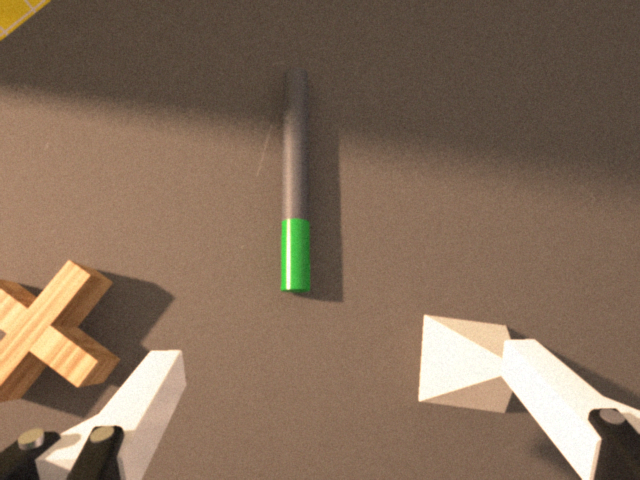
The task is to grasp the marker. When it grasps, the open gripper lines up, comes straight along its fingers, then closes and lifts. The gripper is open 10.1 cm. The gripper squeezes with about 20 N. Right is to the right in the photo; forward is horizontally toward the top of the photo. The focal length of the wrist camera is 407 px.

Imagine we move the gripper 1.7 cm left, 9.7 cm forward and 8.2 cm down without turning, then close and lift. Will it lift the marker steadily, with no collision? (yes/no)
no
